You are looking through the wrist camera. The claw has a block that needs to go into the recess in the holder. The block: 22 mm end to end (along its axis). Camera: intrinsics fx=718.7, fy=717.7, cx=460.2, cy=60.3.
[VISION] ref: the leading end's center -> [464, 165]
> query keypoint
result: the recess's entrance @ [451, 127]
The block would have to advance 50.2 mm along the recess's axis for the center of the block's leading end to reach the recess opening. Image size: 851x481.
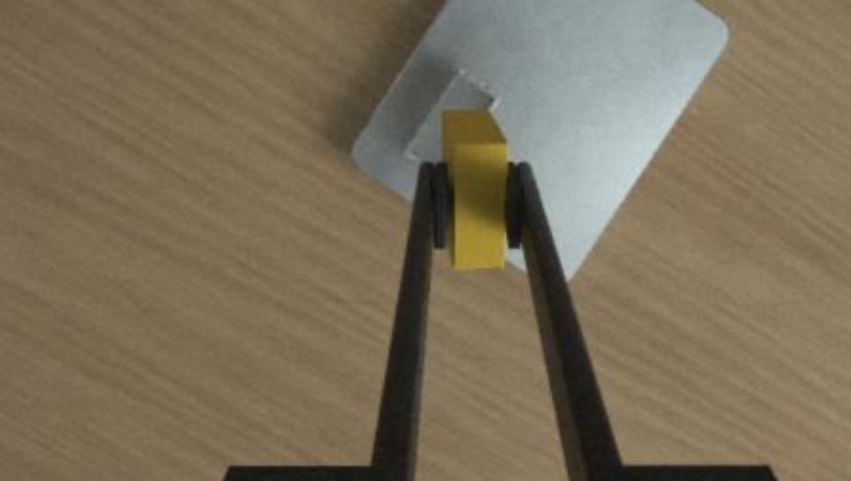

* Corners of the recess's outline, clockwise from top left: [460, 76], [495, 98], [443, 177], [408, 155]
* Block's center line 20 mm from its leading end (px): [478, 203]
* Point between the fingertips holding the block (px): [475, 187]
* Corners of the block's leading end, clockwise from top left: [442, 110], [488, 108], [486, 218], [441, 220]
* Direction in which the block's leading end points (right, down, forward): [-0.13, -0.22, 0.97]
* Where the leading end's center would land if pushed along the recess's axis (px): [451, 126]
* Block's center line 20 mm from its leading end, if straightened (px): [472, 188]
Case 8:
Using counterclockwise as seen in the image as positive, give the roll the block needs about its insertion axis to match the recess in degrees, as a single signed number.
-33
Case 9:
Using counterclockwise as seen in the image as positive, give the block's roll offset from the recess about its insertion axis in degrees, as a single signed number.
33
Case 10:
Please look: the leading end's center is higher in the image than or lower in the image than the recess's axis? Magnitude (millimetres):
Higher, 0.1 mm
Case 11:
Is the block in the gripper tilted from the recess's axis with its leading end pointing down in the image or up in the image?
Up
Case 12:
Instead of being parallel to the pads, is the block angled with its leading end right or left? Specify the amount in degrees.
Left, 7°
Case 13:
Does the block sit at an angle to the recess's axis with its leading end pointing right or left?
Left
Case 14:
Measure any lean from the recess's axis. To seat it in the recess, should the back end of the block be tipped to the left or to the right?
left
